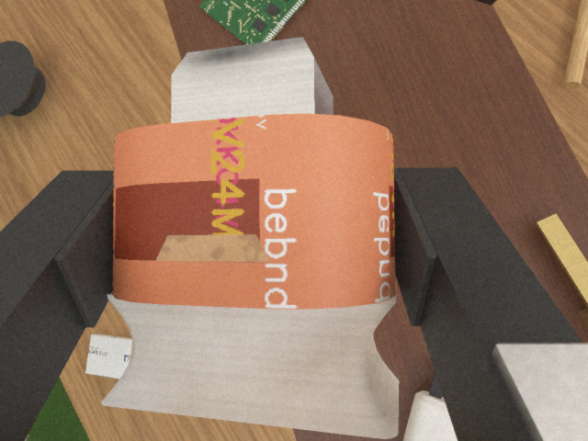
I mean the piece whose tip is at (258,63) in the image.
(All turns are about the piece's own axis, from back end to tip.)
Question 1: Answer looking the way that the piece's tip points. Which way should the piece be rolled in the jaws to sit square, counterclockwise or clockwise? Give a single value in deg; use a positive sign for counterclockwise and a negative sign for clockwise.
-14
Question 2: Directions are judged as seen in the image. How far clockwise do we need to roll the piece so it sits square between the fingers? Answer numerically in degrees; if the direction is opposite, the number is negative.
14
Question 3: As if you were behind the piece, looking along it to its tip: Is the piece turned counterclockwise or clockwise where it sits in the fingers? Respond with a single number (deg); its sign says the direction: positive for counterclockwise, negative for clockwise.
14
